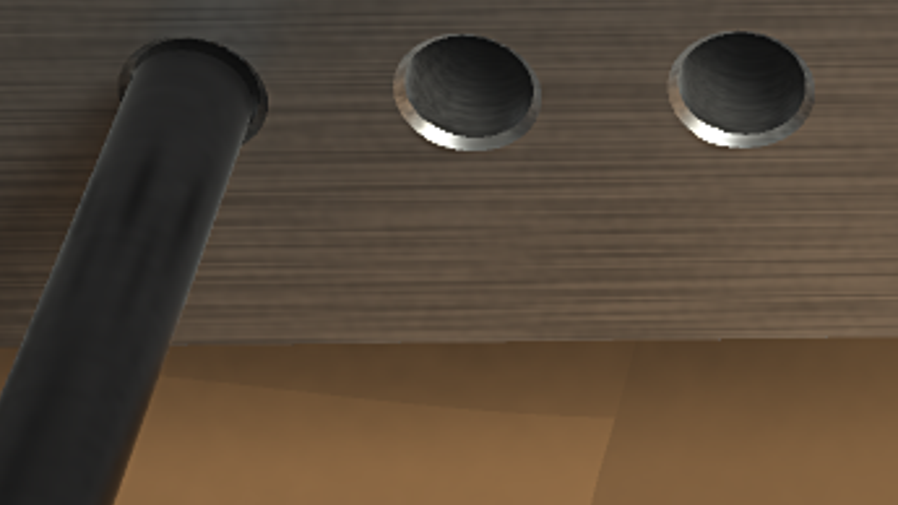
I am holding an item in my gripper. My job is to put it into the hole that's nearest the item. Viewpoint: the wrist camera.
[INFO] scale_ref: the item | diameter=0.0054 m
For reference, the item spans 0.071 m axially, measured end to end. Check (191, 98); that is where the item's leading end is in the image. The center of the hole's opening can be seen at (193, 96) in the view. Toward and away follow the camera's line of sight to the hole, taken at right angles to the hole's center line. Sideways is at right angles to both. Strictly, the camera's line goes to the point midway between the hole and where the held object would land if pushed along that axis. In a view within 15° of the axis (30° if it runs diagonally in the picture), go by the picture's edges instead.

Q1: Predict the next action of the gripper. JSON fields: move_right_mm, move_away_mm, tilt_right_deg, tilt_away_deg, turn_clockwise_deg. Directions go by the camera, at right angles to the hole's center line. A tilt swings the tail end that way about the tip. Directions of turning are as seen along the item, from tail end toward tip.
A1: {"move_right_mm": 0.0, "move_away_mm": 0.0, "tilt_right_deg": 1, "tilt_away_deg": -1, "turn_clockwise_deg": 0}
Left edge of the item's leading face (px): (131, 78)
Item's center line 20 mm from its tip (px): (72, 409)
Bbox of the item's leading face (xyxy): [129, 50, 252, 145]
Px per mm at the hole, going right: 23.1
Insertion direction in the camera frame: [-0.02, -0.59, 0.81]
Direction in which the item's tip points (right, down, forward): [0.00, -0.59, 0.81]
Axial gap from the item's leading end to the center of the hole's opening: 0.2 mm
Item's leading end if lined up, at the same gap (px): (192, 98)
